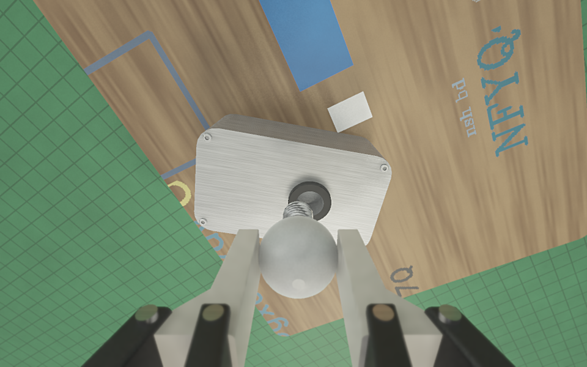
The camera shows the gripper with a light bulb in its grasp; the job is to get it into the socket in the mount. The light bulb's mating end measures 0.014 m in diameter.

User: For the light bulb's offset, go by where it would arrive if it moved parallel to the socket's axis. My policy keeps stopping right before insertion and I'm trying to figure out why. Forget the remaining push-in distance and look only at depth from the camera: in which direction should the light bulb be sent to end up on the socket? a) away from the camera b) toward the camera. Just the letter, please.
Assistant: a
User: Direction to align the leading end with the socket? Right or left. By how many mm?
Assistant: 6.2 mm right
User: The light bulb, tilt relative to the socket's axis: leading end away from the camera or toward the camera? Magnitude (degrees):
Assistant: 0°
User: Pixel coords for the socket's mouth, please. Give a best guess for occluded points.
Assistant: (309, 203)
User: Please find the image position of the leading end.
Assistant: (297, 213)
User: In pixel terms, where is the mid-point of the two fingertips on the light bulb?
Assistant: (298, 250)
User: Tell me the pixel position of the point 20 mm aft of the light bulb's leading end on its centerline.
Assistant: (298, 238)
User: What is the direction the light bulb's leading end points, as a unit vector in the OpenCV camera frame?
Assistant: [-0.01, -0.40, 0.91]
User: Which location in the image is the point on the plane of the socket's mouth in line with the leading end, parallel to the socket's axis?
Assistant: (297, 193)
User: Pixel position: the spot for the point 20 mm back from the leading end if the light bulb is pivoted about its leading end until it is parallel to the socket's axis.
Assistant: (297, 238)
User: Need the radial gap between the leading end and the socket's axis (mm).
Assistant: 9.1
